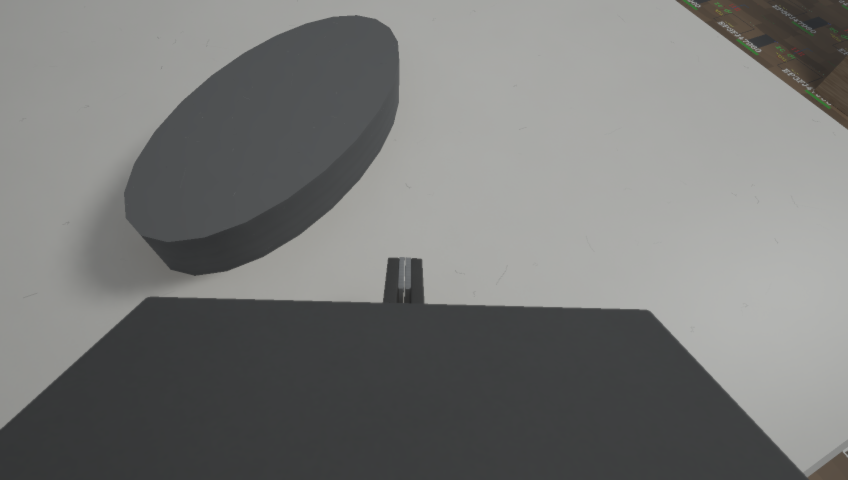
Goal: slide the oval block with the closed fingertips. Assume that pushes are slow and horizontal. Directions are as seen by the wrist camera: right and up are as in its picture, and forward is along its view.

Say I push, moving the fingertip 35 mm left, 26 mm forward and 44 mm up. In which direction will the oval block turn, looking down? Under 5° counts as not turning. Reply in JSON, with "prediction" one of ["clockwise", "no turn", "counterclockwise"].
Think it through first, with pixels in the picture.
The push goes from (404, 284) to (311, 158).
In the picture, it goes mostly up.
The center of mass is at (286, 127).
The push's line passes through the center of mass.
Pushing up, through the center of mass, slides it with almost no turn.
Answer: {"prediction": "no turn"}
